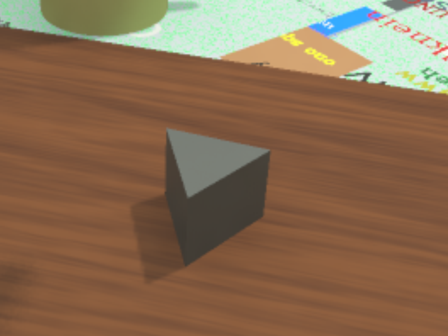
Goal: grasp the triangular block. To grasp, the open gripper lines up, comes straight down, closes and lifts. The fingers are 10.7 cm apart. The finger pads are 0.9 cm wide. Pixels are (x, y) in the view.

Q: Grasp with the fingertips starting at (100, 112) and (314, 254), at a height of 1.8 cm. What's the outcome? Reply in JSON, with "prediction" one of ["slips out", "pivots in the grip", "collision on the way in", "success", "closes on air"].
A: {"prediction": "success"}
